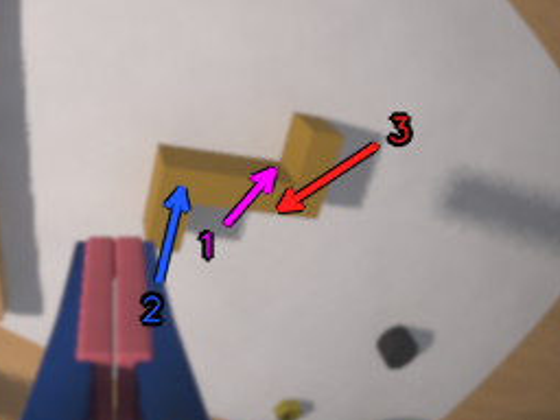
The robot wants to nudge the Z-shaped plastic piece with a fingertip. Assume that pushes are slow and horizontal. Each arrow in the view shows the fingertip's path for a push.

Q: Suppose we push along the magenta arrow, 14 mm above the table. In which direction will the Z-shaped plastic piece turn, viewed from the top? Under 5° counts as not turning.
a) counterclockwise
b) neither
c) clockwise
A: a
